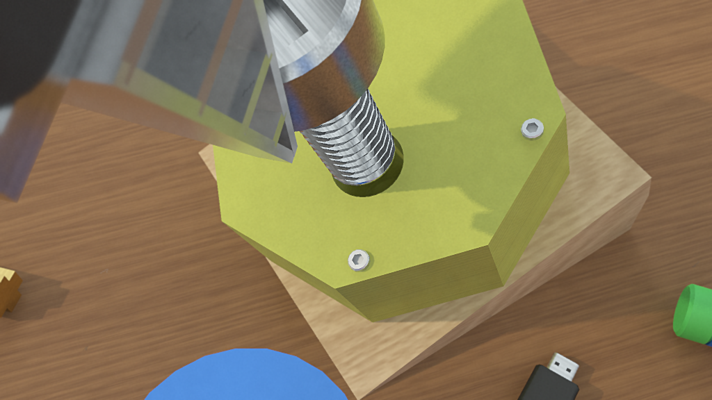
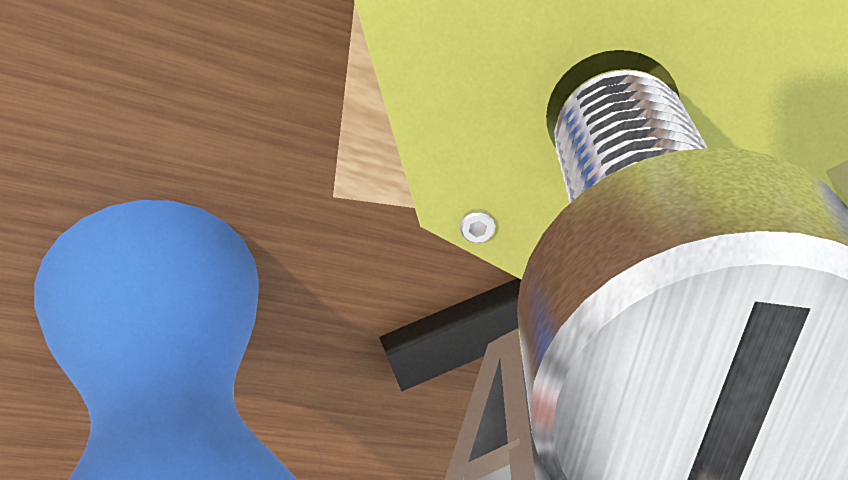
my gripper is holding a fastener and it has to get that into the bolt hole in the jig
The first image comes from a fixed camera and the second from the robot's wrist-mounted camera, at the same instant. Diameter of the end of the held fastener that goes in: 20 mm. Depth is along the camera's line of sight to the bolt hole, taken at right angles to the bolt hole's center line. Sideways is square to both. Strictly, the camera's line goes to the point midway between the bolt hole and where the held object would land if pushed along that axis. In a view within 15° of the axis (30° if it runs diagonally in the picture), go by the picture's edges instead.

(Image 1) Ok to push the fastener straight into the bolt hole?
Yes. It's lined up and straight, so guide it straight in.
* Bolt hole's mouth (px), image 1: (366, 162)
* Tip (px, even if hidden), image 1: (361, 153)
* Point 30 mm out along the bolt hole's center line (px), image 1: (333, 109)
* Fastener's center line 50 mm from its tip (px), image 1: (296, 49)
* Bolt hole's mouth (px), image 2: (613, 114)
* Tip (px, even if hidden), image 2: (618, 128)
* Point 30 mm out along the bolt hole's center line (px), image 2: (648, 203)
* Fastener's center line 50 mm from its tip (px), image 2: (693, 313)
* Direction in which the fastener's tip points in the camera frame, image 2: [0.01, -0.50, 0.87]
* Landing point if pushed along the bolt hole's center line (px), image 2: (612, 113)
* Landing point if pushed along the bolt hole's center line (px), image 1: (366, 162)
